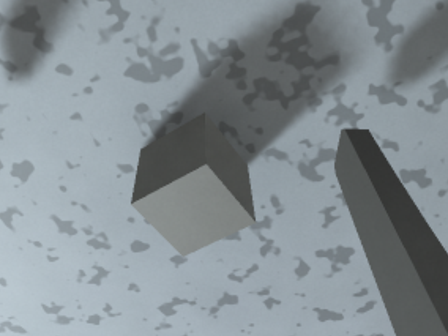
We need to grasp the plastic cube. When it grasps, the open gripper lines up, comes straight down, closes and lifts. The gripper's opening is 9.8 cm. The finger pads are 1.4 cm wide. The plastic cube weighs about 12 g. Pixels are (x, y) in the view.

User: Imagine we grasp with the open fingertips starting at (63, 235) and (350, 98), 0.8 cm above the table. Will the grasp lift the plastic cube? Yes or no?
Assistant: Yes
